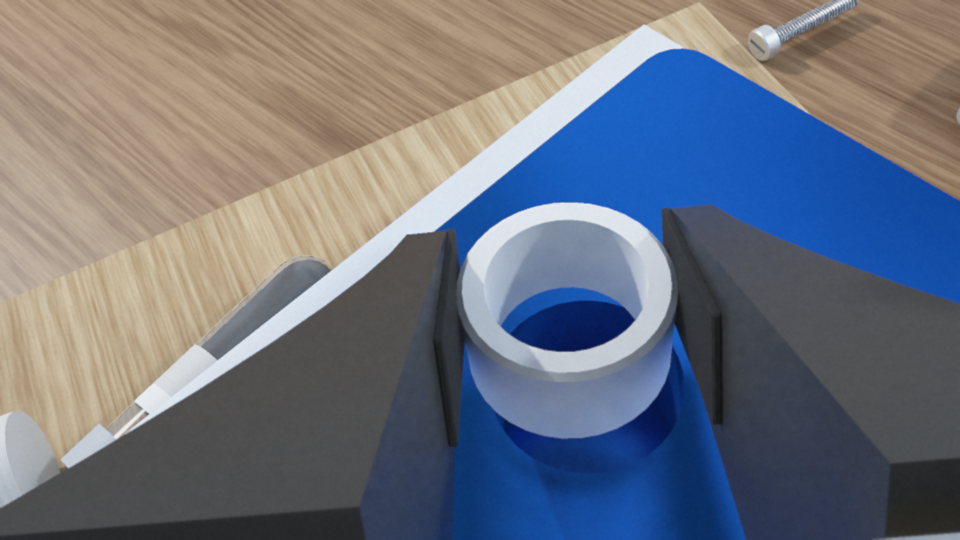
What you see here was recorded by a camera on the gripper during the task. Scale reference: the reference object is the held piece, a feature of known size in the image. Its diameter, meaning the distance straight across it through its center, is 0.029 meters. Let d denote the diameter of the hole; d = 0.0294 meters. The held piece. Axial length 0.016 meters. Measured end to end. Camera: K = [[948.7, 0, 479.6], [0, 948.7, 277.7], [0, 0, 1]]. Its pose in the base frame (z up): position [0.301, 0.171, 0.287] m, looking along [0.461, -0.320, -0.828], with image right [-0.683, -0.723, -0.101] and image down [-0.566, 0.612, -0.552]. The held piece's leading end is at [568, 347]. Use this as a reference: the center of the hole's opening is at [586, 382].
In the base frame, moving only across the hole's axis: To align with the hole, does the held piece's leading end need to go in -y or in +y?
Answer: -y

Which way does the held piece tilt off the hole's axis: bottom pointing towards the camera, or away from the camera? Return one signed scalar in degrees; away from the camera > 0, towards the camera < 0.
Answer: -3

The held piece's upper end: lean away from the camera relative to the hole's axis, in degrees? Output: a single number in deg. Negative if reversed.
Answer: 3

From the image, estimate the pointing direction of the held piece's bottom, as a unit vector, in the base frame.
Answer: [-0.04, 0.03, -1.00]

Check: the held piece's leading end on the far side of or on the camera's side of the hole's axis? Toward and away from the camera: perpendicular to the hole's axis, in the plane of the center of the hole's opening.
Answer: far side

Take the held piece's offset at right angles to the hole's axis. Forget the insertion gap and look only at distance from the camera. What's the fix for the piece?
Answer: Move it toward the camera.

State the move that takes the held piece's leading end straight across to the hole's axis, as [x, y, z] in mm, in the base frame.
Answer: [-2.2, -1.2, 0.0]

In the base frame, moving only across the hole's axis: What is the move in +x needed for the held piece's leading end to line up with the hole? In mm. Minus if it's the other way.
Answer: -2.2

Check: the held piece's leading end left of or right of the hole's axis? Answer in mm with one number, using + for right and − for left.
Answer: -2.4

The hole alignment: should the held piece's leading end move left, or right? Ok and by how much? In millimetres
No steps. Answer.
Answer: 2.4 mm right

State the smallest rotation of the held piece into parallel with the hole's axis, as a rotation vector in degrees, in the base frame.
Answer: [-2, -2, 0]
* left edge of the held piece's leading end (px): [469, 350]
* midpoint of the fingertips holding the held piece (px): [561, 263]
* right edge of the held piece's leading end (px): [670, 344]
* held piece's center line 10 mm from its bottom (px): [566, 308]
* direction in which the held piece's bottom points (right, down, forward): [0.10, 0.59, 0.80]
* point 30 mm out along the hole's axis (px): [584, 271]
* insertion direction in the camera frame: [0.10, 0.55, 0.83]
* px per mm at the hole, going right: 6.6
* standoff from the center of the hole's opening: 9.5 mm
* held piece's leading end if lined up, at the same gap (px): [585, 351]
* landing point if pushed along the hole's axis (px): [570, 378]
